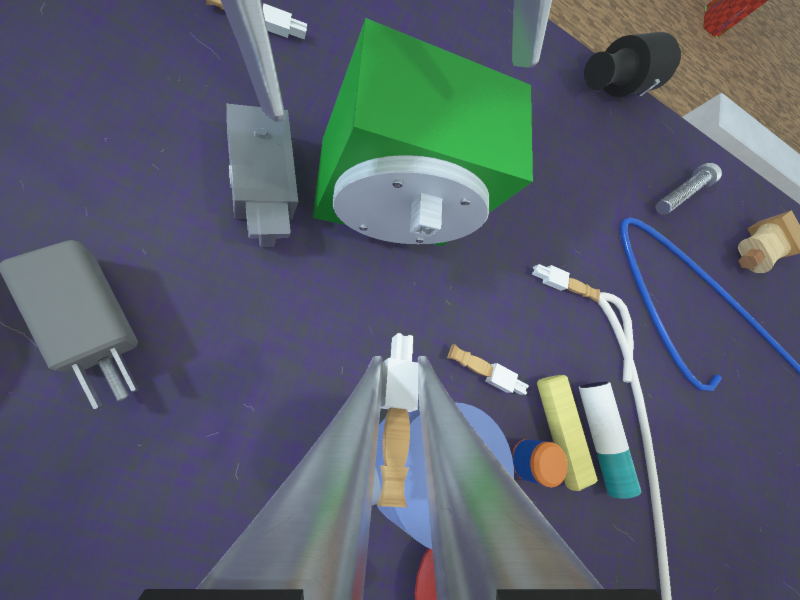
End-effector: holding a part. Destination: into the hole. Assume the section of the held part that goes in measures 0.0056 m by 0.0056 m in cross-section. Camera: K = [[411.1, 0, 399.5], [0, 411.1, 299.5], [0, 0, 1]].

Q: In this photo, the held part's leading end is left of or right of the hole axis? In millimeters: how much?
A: left, 6.3 mm
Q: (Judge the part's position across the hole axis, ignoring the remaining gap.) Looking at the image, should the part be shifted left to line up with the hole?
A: No
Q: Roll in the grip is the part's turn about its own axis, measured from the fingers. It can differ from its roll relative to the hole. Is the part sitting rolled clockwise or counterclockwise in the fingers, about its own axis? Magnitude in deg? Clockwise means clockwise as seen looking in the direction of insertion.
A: Can't tell exactly from this view: somewhere between 30 degrees clockwise and 1 degree clockwise. A closer look or another angle would help.
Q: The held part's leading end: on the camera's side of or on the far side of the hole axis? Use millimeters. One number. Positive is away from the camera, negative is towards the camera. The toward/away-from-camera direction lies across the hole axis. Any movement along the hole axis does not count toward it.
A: -22.1
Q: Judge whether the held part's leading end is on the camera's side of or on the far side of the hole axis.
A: camera's side
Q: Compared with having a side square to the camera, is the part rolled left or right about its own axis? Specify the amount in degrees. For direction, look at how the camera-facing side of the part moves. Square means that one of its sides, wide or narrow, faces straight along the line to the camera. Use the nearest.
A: Hard to tell from this view: somewhere between 1 degree right and 30 degrees right. I'd look again from closer, or from another side.
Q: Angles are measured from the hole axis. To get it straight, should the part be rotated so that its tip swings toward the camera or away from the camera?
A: Toward the camera
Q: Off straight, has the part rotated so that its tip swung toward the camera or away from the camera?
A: Away from the camera
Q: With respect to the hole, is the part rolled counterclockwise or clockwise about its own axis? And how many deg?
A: Can't tell exactly from this view: probably between 16 degrees clockwise and 14 degrees counterclockwise. A closer look or another angle would help.
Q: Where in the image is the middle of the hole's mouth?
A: x=425, y=230
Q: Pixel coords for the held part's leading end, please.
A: x=402, y=336
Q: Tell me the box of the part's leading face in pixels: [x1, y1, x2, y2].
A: [392, 333, 412, 340]
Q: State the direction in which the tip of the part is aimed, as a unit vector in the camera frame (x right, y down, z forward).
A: [0.06, -0.91, 0.40]
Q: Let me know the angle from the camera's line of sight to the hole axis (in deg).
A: 66 degrees
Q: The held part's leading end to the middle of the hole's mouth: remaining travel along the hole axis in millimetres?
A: 49.6 mm
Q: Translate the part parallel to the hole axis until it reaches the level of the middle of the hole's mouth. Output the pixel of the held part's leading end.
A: x=410, y=205
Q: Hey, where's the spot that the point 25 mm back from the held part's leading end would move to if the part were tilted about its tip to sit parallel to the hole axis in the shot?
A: x=397, y=412
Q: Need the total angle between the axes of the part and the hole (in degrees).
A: 9 degrees
